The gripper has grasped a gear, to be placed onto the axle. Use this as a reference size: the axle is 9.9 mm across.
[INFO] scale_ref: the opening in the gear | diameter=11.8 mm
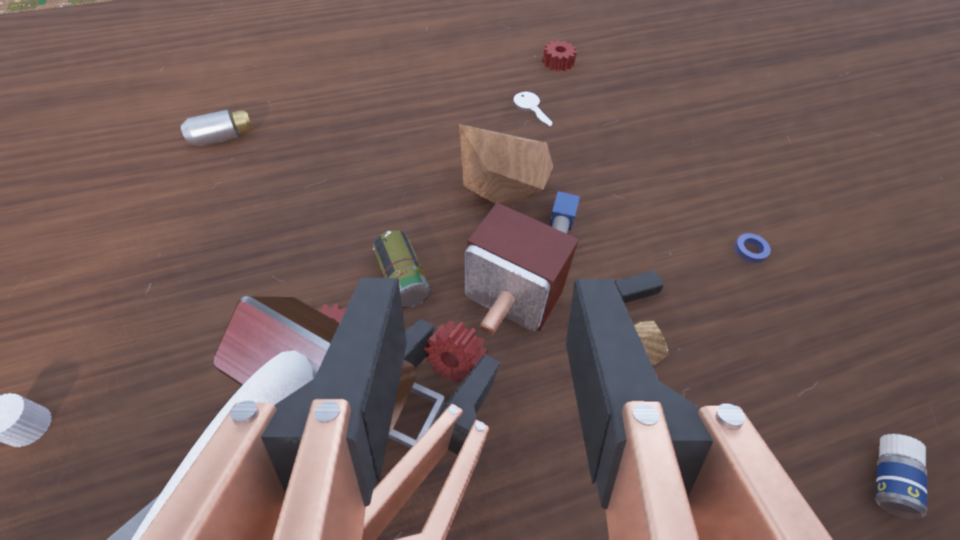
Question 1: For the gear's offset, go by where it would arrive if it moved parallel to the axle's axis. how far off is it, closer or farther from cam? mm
farther, 4.2 mm

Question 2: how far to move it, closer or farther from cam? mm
closer, 4.2 mm

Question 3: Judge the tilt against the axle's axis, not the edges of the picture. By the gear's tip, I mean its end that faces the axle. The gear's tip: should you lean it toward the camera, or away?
toward

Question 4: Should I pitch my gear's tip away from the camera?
No.

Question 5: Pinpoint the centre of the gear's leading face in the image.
[461, 344]

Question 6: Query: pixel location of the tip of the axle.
[486, 330]

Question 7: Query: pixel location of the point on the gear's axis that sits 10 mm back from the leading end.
[453, 354]

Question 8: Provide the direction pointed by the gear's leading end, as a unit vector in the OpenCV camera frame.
[0.42, -0.46, 0.78]

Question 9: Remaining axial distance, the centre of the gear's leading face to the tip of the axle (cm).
1.47 cm

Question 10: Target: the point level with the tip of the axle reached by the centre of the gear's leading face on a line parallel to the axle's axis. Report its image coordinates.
[474, 325]

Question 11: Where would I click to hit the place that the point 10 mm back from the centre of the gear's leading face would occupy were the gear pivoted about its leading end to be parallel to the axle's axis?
[452, 358]

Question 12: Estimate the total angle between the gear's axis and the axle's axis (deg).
22.0 deg
